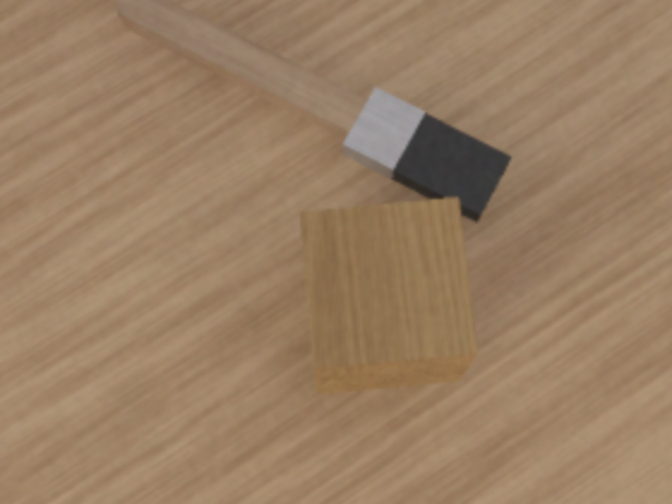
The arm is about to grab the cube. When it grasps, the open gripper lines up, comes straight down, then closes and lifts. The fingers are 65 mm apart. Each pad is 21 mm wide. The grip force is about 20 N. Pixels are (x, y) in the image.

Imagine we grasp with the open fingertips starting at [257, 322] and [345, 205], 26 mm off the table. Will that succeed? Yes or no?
No
